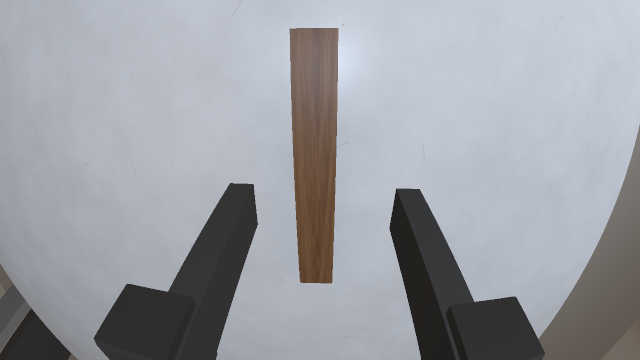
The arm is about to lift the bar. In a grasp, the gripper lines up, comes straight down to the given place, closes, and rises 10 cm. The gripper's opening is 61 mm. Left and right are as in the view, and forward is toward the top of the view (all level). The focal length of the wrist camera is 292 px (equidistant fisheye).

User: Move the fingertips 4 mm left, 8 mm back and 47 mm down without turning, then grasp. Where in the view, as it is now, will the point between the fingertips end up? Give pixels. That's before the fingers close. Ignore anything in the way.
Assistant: (317, 175)

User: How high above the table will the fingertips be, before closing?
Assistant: 8 mm

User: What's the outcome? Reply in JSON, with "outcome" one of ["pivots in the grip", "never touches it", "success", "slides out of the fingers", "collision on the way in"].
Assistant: {"outcome": "success"}
